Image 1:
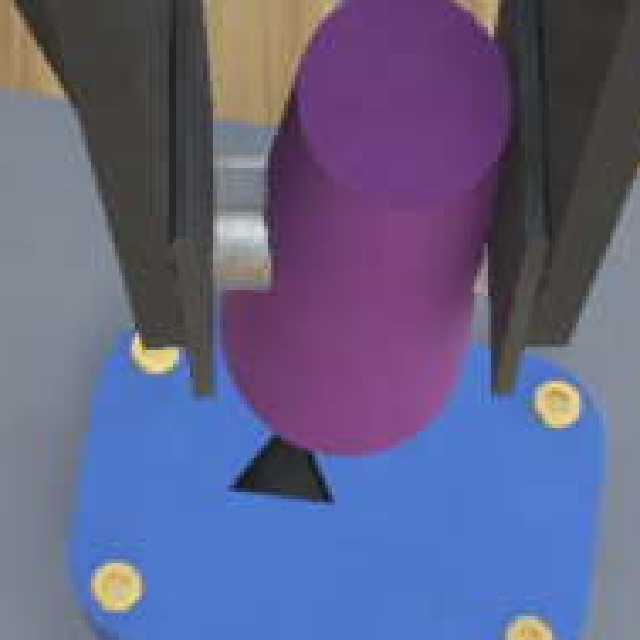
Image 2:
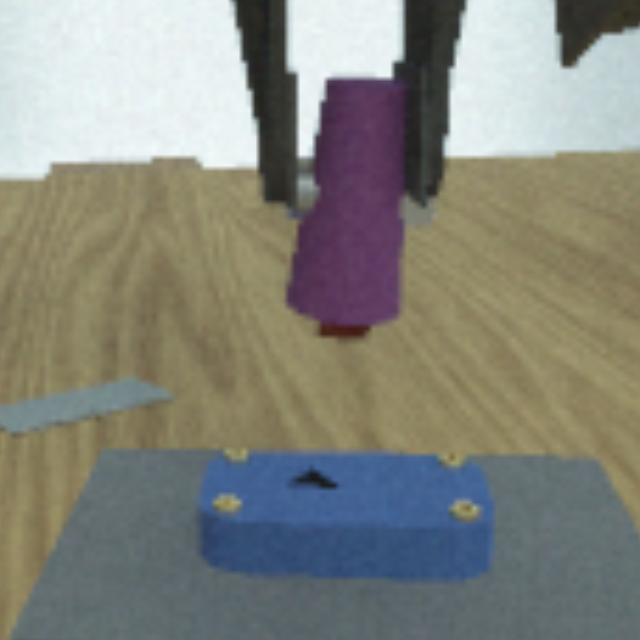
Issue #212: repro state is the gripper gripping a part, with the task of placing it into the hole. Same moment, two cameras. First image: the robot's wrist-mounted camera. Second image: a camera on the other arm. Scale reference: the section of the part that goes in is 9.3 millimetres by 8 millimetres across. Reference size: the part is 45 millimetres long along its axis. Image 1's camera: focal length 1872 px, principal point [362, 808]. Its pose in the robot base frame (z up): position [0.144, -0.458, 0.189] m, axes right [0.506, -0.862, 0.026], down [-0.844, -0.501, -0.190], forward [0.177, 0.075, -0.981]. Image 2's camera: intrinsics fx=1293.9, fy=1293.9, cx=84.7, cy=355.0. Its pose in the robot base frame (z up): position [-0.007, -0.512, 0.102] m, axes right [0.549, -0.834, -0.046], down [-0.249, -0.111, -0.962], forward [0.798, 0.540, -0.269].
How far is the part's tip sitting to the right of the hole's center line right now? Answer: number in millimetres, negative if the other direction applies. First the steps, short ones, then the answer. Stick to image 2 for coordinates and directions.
Bottom at [339, 333], hole at [311, 480]
Gap along the axis ≈ 28.2 mm
Pushed straight in, it lands at [338, 480]
Its miss has a component of 26.6 px to the right
Scale that way ≈ 5.49 px/mm
Offset = 26.6 / 5.49 = 4.8 mm
Final answer: 4.8
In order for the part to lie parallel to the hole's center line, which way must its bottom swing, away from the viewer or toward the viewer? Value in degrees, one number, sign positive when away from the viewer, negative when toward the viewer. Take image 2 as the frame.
-4
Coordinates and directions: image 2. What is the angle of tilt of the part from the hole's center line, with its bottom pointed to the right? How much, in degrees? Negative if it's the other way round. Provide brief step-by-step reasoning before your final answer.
Bottom at [339, 333]
30 mm back along its center line: [356, 168]
If it were straight, that would be at [340, 166]
The difference has a component of 16.0 px to the right
At about 5.93 px/mm, that's 16.0 / 5.93 = 2.7 mm
Its rear end leans asin(2.7 / 30) = 5° that way, so its bottom points to the left
Final answer: -5
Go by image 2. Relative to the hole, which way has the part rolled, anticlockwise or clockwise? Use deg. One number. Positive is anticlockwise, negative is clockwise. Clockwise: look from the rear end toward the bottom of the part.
9
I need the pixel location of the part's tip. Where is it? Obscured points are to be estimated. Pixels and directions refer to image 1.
[337, 349]
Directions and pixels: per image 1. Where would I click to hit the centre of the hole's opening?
[285, 467]
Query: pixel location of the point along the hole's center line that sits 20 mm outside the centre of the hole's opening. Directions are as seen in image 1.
[282, 385]
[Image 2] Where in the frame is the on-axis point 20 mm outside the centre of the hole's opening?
[311, 377]
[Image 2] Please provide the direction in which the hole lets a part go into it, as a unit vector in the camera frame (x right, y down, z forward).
[0.05, 0.96, 0.27]
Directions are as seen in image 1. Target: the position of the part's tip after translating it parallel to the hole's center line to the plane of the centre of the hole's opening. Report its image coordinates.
[334, 471]
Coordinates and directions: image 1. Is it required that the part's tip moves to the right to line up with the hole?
No
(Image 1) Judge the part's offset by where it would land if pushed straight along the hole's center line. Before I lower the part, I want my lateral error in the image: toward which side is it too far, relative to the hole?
The right.
